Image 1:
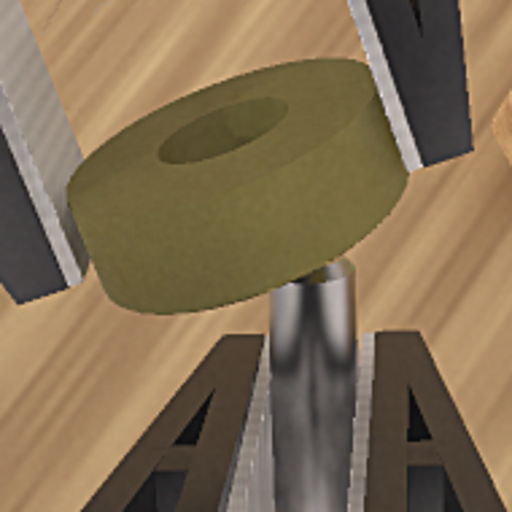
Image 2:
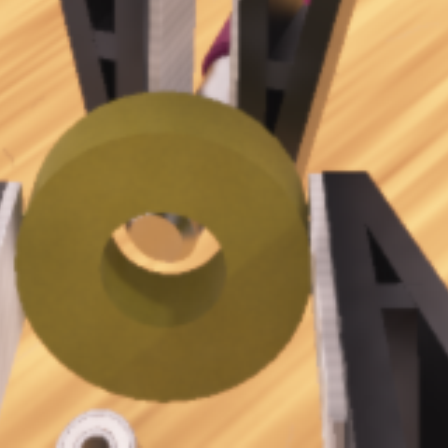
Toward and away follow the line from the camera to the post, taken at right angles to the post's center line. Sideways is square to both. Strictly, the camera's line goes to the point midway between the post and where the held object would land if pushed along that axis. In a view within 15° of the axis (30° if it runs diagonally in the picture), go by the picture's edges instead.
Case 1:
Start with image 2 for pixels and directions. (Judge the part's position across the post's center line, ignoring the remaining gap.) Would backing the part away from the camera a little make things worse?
No

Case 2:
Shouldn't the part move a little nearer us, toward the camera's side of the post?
No

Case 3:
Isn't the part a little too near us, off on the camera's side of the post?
Yes

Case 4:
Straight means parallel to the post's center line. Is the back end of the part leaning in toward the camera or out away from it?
toward

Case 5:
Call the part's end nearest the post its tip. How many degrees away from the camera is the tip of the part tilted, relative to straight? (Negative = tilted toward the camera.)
16°

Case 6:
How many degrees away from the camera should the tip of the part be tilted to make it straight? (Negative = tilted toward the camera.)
-16°

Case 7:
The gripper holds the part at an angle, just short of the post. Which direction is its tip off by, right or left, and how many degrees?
Left, 11 degrees

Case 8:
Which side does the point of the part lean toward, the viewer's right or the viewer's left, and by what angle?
The viewer's left, 11°

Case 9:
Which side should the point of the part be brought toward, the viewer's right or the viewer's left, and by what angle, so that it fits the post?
The viewer's right, 11°
